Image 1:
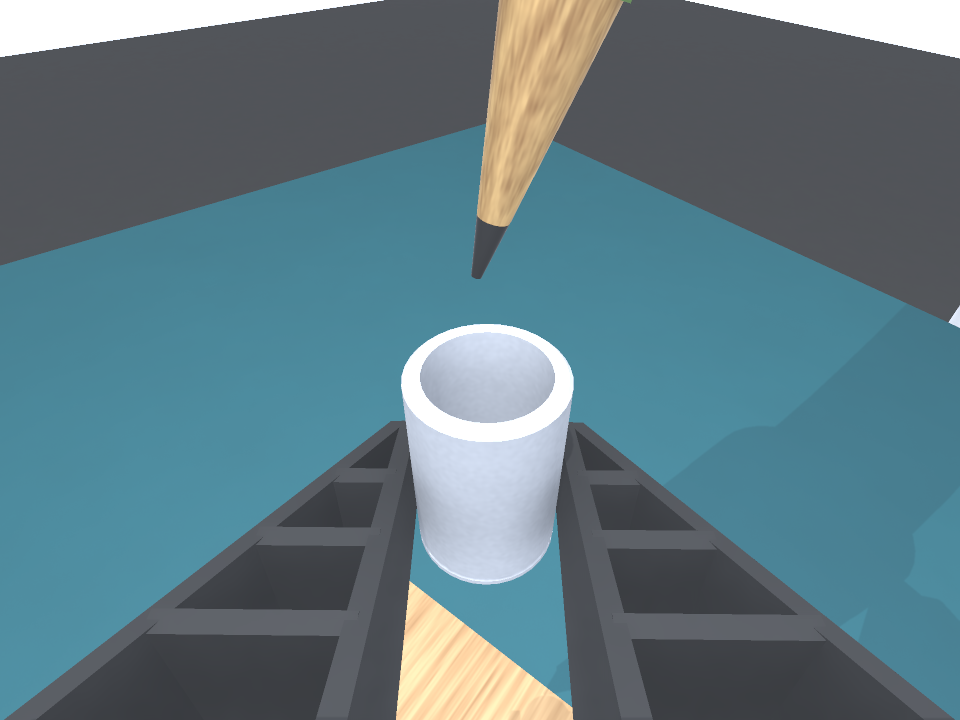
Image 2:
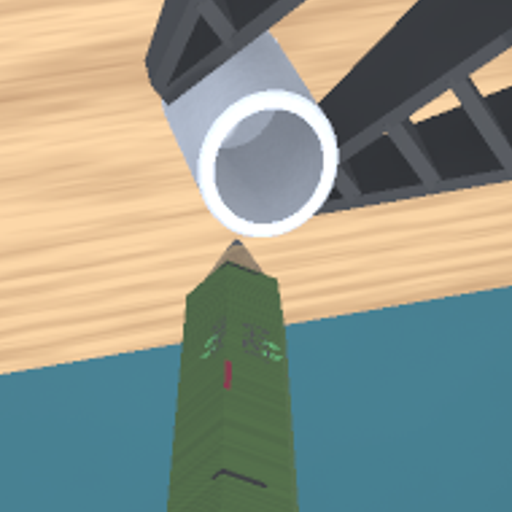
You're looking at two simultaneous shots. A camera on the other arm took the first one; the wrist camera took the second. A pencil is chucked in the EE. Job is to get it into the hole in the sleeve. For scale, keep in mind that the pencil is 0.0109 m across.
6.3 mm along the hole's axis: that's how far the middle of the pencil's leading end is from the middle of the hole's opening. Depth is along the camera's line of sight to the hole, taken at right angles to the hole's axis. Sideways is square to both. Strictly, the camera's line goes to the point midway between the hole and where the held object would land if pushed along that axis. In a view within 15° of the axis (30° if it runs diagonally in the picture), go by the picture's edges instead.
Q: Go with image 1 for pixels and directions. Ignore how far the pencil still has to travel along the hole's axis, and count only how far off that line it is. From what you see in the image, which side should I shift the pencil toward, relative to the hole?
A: The right
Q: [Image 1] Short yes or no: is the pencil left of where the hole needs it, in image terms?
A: Yes
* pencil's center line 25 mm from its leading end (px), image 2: (236, 311)
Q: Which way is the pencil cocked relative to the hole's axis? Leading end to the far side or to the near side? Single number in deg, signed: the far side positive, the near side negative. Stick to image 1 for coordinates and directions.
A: -3.2
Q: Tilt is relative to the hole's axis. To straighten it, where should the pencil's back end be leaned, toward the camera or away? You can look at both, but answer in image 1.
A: It should be leaned toward the camera.
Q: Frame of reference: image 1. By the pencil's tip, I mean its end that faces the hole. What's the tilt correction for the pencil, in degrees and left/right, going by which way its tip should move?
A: 15.0° right
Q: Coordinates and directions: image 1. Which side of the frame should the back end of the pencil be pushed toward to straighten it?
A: Left
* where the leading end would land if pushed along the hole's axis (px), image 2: (225, 220)
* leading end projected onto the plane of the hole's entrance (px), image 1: (476, 325)
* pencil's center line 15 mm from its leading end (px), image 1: (520, 126)
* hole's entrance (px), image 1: (487, 373)
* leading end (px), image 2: (236, 243)
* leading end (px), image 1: (476, 276)
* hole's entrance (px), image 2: (269, 167)
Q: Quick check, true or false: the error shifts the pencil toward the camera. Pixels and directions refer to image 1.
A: False
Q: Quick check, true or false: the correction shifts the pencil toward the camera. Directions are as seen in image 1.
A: True
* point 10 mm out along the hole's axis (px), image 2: (288, 203)
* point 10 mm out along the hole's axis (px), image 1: (488, 287)
